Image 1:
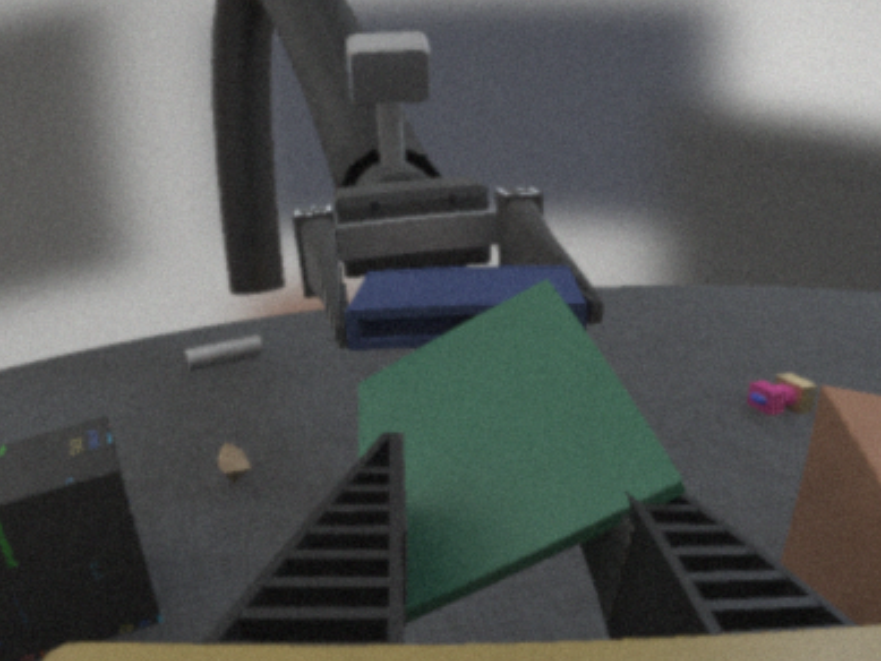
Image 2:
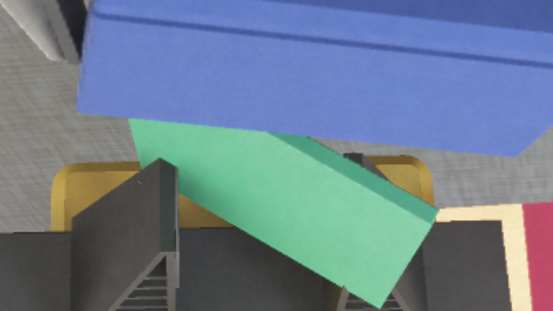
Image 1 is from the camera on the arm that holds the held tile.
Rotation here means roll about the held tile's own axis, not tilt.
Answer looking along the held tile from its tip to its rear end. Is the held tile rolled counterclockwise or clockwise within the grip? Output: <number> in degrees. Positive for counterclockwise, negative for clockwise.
-32
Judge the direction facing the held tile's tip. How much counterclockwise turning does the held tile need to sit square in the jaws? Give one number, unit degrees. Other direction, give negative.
+32
